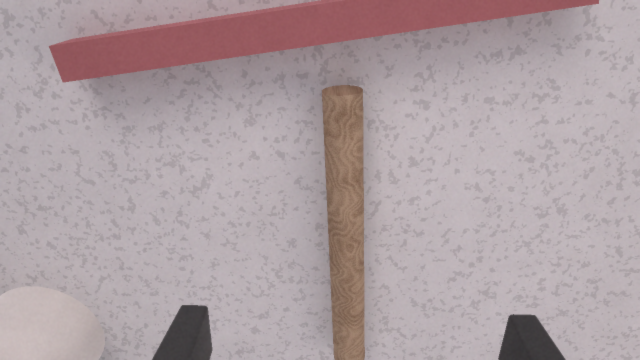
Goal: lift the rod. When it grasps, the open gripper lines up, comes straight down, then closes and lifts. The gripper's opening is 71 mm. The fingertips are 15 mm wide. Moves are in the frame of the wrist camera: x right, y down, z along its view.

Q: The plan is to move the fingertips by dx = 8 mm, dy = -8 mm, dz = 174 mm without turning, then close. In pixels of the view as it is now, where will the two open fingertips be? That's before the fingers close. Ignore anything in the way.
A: (289, 226) and (404, 229)

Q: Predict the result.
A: It slips out of the fingers as they lift.

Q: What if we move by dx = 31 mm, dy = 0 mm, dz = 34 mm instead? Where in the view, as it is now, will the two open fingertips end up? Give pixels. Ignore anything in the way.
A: (334, 294) and (559, 301)

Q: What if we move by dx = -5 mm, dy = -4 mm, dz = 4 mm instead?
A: (194, 310) and (477, 318)

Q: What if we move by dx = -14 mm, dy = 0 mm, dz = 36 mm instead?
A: (193, 293) and (415, 299)

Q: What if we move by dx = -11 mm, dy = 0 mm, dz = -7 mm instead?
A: (156, 338) and (469, 347)
